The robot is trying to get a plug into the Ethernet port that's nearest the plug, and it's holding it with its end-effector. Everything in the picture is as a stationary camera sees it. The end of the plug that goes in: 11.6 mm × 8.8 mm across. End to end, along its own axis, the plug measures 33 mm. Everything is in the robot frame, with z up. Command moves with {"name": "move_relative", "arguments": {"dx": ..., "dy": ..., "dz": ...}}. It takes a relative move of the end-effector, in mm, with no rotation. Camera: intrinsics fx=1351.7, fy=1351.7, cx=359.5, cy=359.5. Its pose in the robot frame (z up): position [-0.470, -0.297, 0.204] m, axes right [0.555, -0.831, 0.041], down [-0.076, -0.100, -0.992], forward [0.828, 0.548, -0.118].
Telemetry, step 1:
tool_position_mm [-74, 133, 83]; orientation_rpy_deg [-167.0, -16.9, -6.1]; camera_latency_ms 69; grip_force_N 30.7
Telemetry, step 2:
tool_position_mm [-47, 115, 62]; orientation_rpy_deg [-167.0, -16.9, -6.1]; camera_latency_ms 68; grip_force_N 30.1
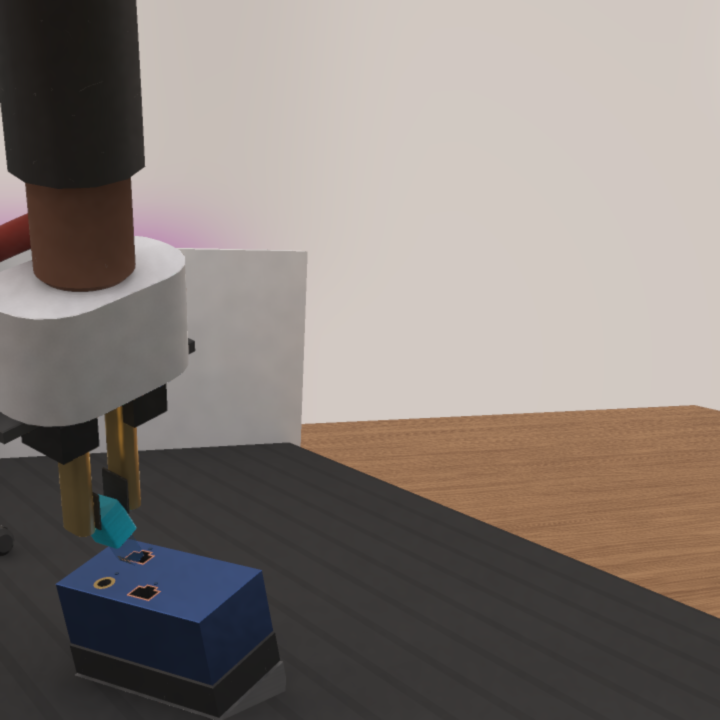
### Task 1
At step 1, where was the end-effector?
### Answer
[-74, 133, 83]
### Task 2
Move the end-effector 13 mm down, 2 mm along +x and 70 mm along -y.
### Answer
{"name": "move_relative", "arguments": {"dx": 2, "dy": -70, "dz": -13}}
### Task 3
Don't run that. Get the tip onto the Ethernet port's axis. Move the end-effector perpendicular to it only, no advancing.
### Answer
{"name": "move_relative", "arguments": {"dx": -1, "dy": -4, "dz": 0}}
